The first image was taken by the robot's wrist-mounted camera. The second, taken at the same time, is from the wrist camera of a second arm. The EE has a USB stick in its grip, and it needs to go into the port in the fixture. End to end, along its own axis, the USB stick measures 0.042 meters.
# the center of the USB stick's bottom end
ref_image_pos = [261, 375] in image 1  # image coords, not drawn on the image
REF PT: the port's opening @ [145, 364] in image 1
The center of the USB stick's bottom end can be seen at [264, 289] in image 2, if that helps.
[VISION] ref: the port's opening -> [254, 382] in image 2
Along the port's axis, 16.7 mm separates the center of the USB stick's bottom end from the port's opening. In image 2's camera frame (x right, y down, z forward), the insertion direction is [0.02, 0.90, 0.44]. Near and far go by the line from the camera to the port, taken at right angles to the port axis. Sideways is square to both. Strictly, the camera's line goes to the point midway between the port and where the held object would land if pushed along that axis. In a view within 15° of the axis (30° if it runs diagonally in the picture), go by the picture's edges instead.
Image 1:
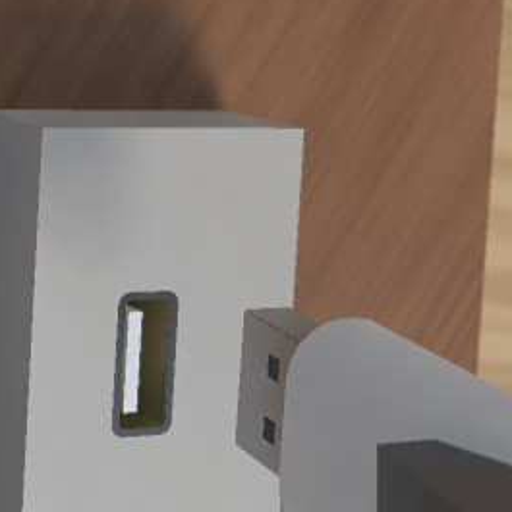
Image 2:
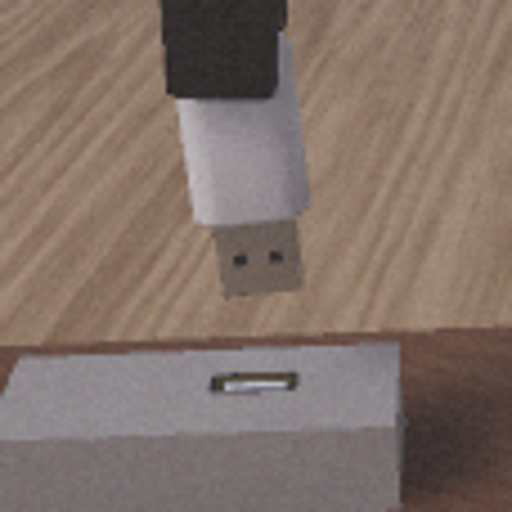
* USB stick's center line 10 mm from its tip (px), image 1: [323, 415]

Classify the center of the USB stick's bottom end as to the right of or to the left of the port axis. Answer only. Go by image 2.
Right

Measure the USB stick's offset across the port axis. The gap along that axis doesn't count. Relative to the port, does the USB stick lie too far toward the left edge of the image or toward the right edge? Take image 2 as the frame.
It lies too far toward the right edge.
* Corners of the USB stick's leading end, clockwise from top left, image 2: [226, 287], [304, 279], [303, 290], [223, 298]

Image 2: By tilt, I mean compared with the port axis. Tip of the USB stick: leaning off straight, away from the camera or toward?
Toward

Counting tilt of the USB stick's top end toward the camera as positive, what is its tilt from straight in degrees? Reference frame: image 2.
-3.4°
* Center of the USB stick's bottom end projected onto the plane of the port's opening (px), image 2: [273, 388]

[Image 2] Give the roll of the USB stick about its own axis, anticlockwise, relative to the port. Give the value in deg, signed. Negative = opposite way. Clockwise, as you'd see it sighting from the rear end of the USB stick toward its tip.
1.4
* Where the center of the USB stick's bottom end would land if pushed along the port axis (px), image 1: [166, 329]
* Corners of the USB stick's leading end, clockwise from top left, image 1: [242, 308], [290, 306], [280, 441], [233, 445]
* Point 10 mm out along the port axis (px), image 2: [248, 324]

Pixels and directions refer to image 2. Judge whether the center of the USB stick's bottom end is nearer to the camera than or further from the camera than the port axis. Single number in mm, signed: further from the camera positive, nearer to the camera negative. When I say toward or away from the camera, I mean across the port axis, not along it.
-3

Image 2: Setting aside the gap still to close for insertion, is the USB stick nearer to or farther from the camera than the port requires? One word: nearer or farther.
nearer
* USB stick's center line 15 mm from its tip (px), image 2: [250, 194]
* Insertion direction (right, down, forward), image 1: [-0.36, -0.08, 0.93]
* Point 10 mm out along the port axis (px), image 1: [198, 392]
